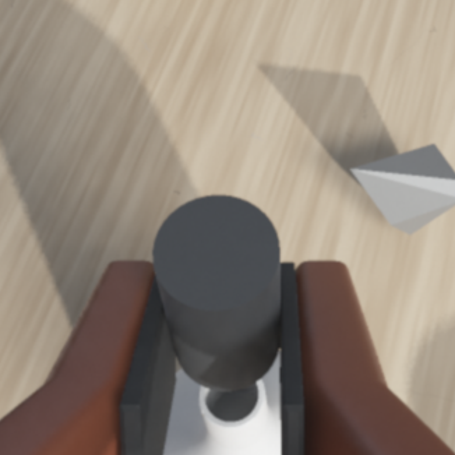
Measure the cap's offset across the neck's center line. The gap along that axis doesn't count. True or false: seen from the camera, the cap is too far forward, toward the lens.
False
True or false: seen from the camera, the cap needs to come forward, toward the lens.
True
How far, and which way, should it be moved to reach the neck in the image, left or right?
1.1 mm left
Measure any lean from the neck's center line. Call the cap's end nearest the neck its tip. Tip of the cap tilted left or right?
Left
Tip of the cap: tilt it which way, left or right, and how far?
2° to the right
